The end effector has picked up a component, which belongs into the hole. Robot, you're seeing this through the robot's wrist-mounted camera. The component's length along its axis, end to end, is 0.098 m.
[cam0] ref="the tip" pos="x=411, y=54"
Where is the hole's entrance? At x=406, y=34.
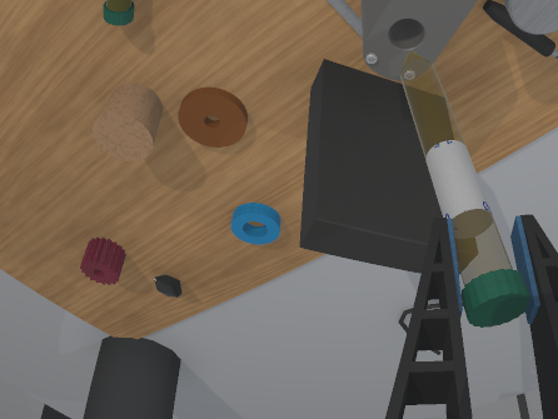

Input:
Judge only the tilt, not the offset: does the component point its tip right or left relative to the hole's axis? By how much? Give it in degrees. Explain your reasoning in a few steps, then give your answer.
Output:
Tip at x=411, y=54
50 mm back along its center line: x=447, y=159
If it were straight, that would be at x=428, y=157
The difference has a component of 19.3 px right
At about 3.68 px/mm, that's 19.3 / 3.68 = 5.2 mm
Its tail end leans asin(5.2 / 50) = 6° that way, so its tip points left
Answer: 6° left
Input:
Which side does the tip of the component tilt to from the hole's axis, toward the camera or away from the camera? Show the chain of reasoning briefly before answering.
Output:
If it were straight, the component would be seen about 34° from end-on
It's seen about 37° from end-on
Its tail end leans 37 - 34 = 3° away from the camera, so its tip points toward the camera
Answer: toward
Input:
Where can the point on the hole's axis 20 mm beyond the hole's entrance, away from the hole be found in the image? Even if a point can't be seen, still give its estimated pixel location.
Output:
x=412, y=66
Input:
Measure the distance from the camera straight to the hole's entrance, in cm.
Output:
20.6 cm
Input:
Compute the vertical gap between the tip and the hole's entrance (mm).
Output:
12.9
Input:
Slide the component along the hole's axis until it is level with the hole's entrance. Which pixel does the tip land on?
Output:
x=407, y=34
